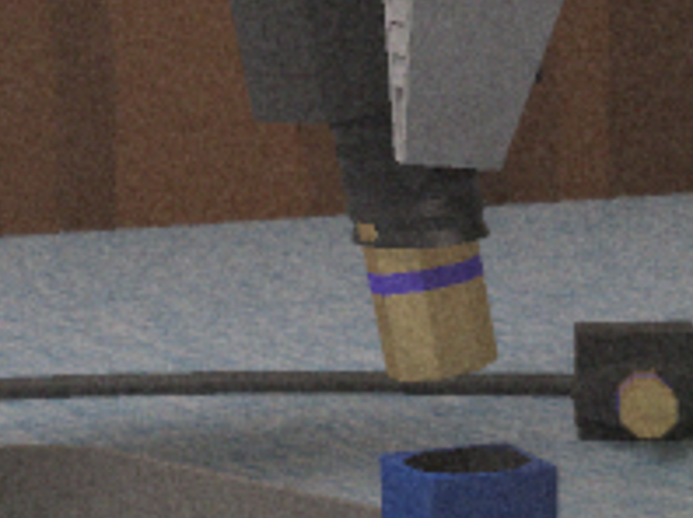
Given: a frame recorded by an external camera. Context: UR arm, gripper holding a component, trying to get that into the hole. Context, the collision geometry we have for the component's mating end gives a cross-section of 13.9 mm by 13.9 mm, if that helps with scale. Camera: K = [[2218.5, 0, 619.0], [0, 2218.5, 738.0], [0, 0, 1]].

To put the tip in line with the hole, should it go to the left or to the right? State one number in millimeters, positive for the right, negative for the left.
2.8
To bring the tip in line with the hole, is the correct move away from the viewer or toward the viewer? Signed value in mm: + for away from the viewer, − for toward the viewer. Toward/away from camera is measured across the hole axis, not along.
-8.9
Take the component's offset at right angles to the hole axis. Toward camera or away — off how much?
8.9 mm away from the camera.
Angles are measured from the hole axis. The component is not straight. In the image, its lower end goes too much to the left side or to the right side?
right
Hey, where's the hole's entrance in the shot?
[467, 460]
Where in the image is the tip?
[443, 369]
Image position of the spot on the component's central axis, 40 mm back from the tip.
[386, 59]
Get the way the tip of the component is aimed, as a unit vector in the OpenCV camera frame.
[0.16, 0.93, 0.33]
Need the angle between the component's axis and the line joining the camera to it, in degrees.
81°
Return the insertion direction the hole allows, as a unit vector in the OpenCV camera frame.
[0.00, 0.95, 0.33]
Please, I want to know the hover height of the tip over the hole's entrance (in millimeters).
10.5 mm
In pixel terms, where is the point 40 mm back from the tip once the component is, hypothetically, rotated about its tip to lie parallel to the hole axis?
[434, 55]
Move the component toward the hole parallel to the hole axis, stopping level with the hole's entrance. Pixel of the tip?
[445, 447]
